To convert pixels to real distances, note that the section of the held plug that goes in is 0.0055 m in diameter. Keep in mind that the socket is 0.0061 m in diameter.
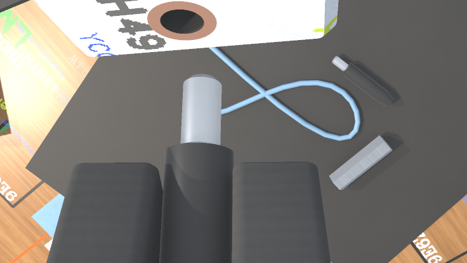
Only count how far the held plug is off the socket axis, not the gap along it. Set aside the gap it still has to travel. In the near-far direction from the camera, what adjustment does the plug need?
Move it nearer the camera.
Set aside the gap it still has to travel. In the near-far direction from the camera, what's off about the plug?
It's too far from the camera.
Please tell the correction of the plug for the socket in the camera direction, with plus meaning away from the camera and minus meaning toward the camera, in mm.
-3.7 mm
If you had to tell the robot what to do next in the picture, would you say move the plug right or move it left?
I'd say move it left.
